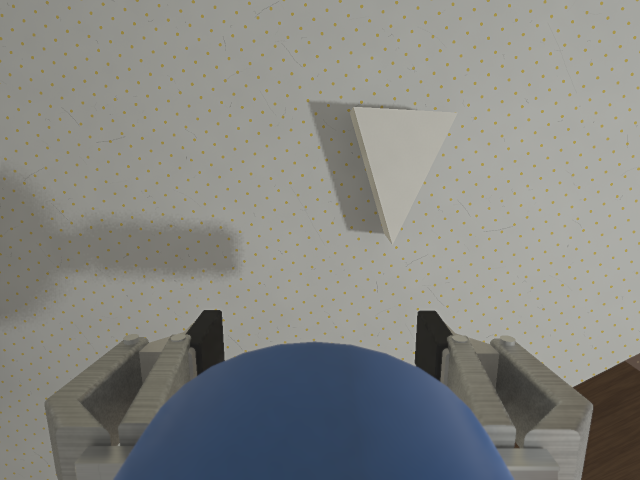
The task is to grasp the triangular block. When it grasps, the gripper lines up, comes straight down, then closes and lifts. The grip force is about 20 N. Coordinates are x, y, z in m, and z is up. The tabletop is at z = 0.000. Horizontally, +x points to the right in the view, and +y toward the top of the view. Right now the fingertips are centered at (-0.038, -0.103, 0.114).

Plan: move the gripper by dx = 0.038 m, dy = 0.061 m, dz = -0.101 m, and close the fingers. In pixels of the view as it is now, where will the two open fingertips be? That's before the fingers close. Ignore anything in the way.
(321, 168) and (445, 168)

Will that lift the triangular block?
Yes

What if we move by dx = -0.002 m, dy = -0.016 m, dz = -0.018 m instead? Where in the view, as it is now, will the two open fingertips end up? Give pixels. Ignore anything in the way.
(230, 350) and (398, 351)

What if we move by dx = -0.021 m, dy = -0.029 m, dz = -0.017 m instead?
(189, 379) and (356, 380)

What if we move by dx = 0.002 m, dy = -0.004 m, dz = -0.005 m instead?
(231, 341) and (417, 341)

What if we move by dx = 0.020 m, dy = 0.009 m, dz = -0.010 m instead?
(277, 305) and (460, 305)
